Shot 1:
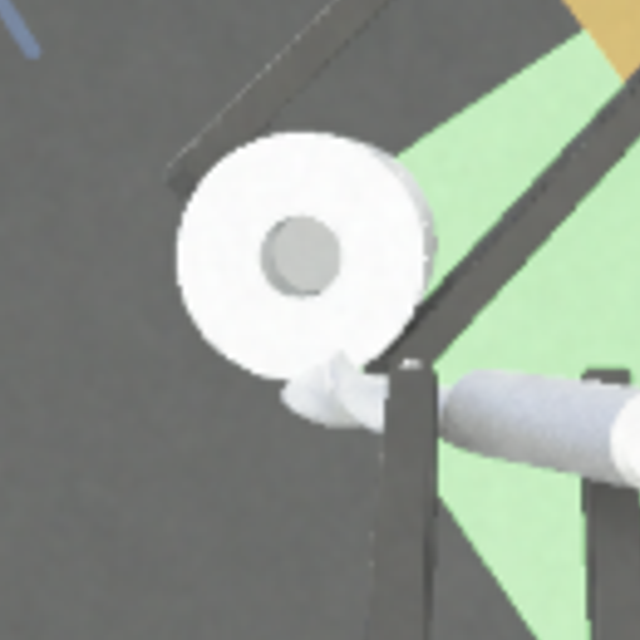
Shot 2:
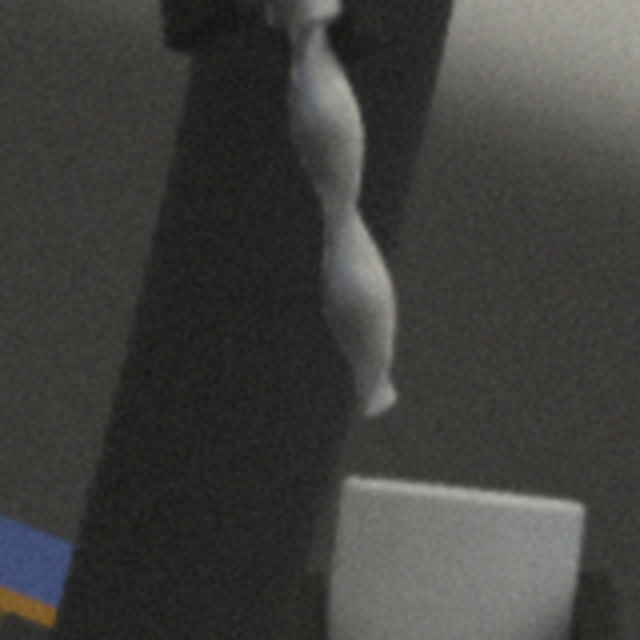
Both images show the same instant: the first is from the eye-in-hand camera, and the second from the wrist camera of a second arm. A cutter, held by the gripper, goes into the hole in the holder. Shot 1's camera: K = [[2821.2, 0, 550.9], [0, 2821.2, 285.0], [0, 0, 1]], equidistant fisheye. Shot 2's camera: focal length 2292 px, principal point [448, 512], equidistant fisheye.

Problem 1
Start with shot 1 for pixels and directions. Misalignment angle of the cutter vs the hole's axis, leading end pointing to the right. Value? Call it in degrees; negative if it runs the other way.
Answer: -24
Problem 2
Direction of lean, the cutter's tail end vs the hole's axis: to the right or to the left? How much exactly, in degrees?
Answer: 24° right
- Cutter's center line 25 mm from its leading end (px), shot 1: [433, 403]
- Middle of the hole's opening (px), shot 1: [300, 257]
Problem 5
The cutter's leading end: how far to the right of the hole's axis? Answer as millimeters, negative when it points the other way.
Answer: 1.6
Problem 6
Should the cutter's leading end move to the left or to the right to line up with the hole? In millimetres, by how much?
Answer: 1.6 mm left
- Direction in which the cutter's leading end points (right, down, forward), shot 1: [-0.42, -0.02, 0.91]
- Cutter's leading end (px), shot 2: [377, 405]
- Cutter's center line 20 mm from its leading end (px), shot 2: [335, 182]
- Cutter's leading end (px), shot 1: [315, 383]
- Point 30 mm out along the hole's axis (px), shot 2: [503, 139]
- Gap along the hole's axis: 6.5 mm
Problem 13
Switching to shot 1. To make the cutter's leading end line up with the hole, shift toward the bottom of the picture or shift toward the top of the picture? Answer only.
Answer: Up
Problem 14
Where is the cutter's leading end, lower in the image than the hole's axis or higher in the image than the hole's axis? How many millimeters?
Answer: 9.9 mm lower
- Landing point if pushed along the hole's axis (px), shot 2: [369, 479]
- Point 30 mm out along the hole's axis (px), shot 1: [269, 270]
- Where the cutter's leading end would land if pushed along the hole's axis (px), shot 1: [320, 377]
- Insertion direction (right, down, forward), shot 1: [-0.01, -0.04, 1.00]
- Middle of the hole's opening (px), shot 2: [463, 491]
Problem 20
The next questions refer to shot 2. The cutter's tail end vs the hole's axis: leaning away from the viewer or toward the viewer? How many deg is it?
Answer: 18° toward
